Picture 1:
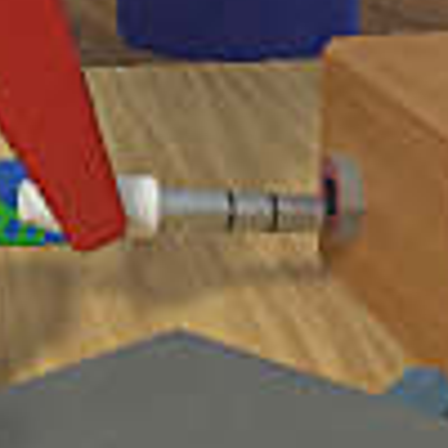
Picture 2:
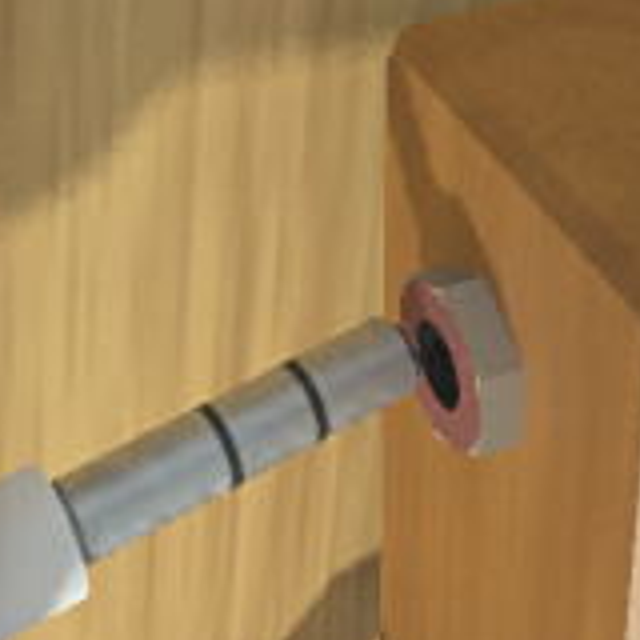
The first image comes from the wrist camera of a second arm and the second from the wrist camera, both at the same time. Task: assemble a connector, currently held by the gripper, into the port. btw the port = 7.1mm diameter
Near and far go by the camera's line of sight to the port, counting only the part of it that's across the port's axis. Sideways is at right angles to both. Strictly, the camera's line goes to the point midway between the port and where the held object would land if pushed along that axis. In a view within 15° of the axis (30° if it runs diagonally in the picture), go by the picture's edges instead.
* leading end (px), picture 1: (322, 215)
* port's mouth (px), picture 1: (330, 196)
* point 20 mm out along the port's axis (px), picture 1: (213, 205)
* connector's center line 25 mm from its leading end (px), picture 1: (179, 208)
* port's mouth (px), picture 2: (438, 364)
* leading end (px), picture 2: (403, 348)
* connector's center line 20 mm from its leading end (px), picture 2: (180, 465)
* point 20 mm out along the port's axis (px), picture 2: (196, 442)
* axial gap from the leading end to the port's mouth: 1.5 mm
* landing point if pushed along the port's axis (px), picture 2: (420, 343)
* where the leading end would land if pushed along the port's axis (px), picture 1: (330, 214)

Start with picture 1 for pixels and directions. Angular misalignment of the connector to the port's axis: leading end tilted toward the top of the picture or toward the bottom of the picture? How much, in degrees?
6 deg down

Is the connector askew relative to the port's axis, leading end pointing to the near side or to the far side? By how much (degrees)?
7 deg to the far side

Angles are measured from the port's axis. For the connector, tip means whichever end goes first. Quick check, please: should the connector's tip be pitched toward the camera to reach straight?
Yes

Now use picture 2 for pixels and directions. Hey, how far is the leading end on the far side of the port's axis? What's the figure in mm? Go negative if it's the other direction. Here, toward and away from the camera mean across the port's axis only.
+2.3
